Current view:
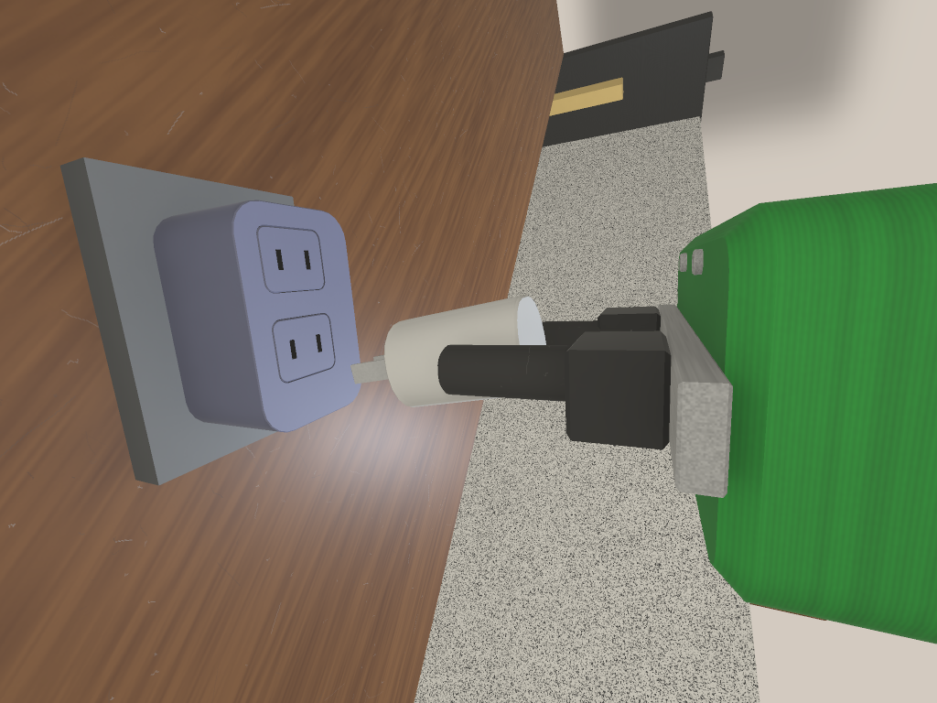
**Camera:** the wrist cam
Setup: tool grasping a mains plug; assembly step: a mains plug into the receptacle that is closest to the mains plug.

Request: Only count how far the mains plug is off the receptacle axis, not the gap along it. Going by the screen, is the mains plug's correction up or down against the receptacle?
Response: The correction is up on the screen.
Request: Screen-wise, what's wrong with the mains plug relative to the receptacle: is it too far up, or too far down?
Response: It's too far down on the screen.
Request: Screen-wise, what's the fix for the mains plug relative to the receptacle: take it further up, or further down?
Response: Take it further up on the screen.
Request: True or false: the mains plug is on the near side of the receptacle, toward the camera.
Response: True
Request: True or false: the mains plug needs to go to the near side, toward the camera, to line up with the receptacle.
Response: False
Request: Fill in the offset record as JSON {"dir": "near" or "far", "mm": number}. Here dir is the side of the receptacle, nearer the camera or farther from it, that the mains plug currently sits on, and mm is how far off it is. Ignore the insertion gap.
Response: {"dir": "near", "mm": 2.4}
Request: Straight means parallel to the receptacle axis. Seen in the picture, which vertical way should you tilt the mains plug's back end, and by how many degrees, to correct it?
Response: Down, 9°
